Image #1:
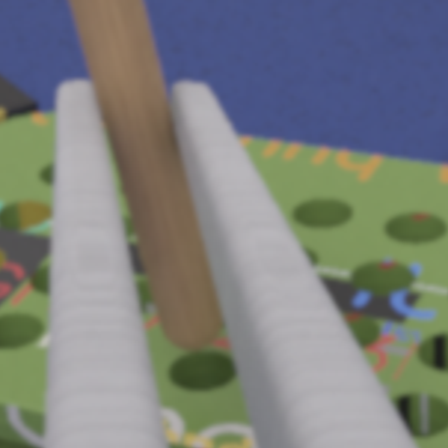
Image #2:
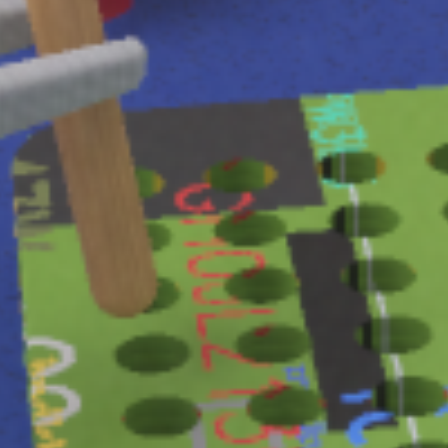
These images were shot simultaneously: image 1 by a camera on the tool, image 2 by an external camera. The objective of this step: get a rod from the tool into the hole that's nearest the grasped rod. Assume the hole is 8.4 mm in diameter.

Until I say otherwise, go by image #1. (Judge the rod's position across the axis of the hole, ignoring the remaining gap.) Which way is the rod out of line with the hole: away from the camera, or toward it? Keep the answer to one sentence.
It is out of line toward the camera.
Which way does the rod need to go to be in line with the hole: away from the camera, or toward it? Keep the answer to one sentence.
It needs to go away from the camera.
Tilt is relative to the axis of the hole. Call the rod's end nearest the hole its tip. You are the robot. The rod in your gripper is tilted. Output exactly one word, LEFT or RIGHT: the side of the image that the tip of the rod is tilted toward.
RIGHT
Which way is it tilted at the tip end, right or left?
right
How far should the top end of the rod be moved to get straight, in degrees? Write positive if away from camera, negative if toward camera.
+5°
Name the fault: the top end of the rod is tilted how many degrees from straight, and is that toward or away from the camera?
5 degrees toward the camera
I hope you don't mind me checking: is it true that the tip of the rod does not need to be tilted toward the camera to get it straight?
No
